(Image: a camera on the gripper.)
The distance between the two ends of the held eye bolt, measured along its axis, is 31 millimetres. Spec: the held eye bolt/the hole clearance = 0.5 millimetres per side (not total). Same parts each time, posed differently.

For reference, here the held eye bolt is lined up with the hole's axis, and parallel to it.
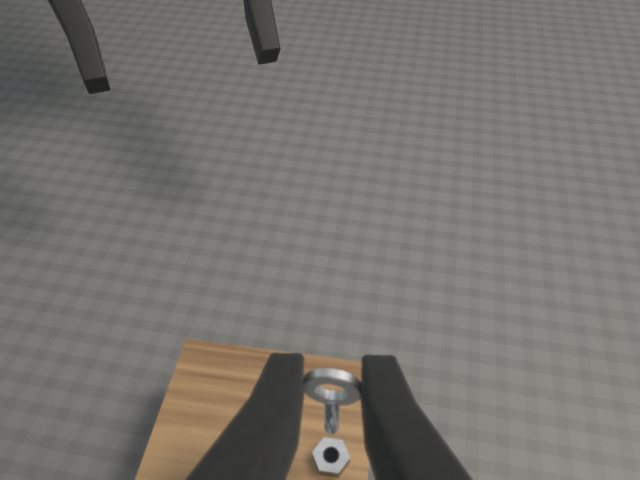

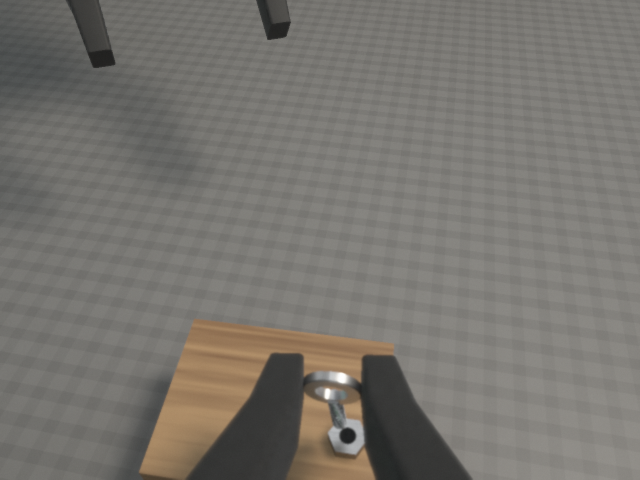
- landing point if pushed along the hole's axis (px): (339,435)
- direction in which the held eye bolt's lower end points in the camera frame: [0.11, 0.61, 0.78]

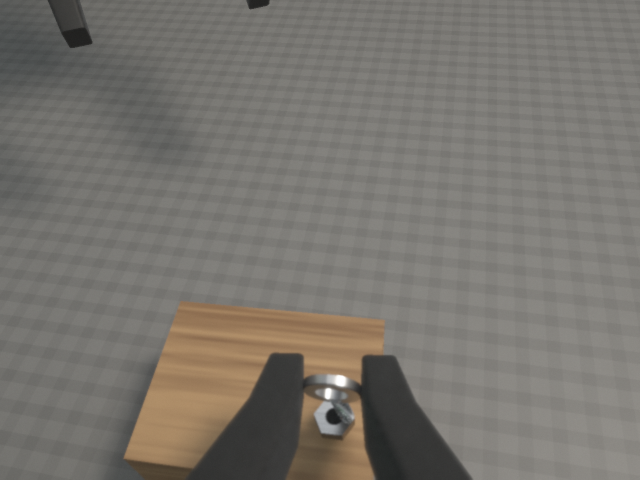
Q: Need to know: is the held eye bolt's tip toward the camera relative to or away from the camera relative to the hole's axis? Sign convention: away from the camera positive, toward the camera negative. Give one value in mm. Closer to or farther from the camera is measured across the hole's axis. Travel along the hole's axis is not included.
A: -0.6
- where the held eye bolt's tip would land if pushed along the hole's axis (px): (347,417)
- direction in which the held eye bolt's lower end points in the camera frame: [0.20, 0.54, 0.82]

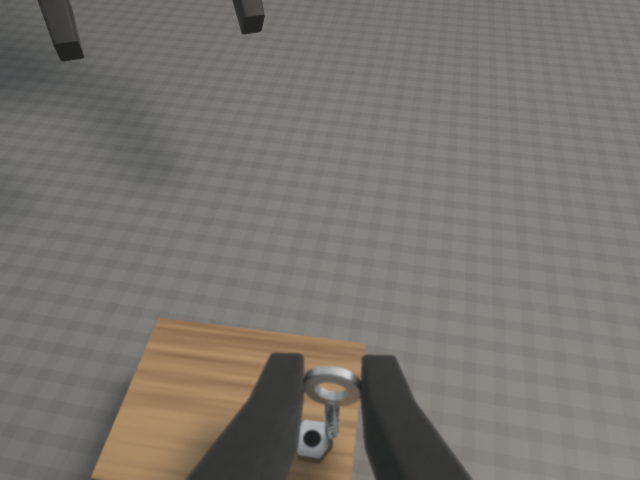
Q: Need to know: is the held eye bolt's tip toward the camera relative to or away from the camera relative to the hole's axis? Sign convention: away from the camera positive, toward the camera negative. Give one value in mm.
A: 0.9
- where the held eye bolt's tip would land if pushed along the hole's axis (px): (331,435)
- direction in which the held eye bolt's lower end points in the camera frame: [0.01, 0.71, 0.70]

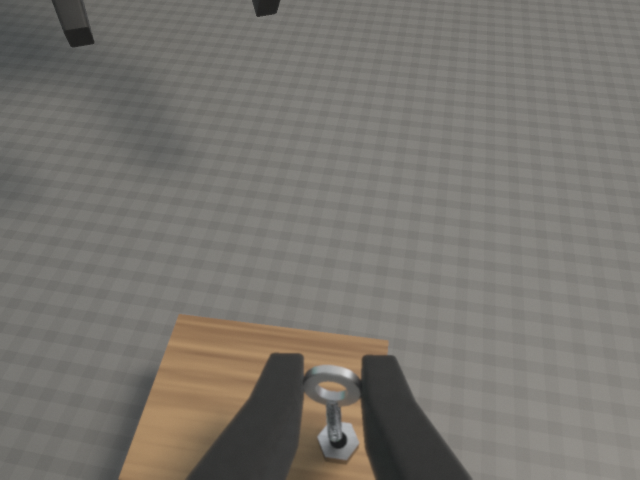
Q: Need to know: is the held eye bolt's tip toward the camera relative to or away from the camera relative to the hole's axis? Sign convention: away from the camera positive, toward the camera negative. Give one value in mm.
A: 0.5
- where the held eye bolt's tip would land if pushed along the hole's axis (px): (334,437)
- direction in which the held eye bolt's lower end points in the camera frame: [0.04, 0.74, 0.67]

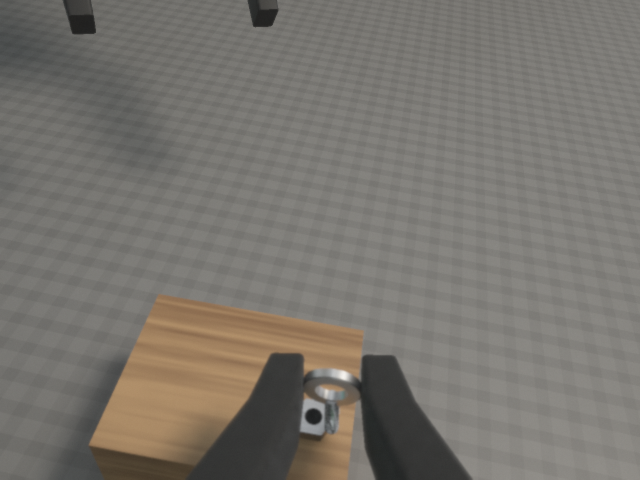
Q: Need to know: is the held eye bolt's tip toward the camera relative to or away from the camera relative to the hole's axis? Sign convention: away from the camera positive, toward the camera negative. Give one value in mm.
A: -2.3
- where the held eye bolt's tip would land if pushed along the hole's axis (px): (331,428)
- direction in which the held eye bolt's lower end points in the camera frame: [0.01, 0.67, 0.74]

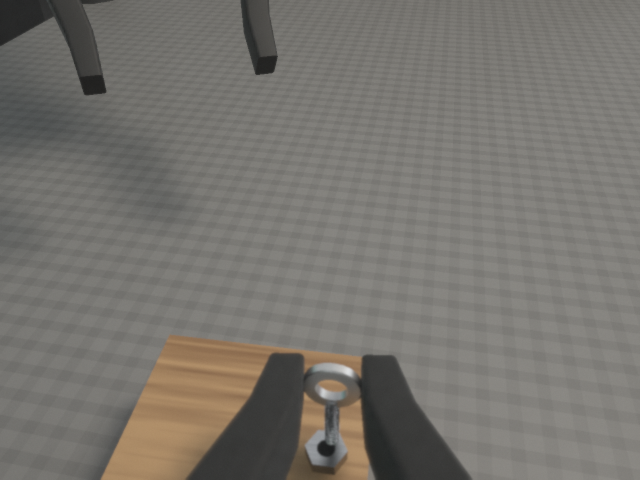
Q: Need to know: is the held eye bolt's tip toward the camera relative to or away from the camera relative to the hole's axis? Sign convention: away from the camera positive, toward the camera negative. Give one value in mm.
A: 2.6
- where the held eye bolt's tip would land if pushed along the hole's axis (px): (331,439)
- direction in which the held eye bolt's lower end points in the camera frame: [0.01, 0.78, 0.63]

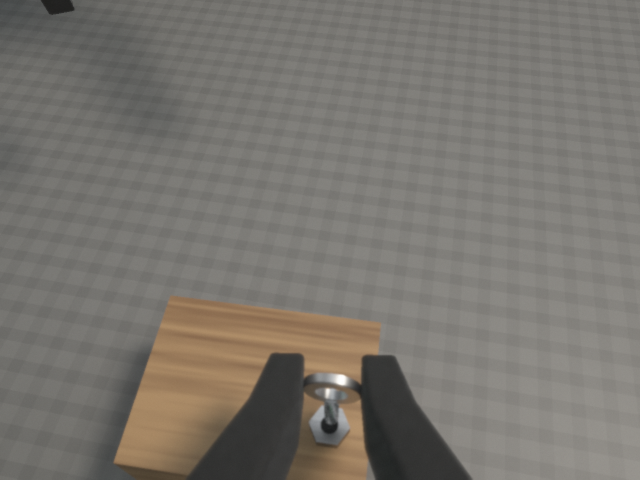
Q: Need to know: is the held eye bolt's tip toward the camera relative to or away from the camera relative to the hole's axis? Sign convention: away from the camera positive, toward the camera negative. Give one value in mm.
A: 1.9
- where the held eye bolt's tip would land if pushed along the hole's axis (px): (331,417)
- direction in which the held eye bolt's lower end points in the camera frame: [0.01, 0.56, 0.83]
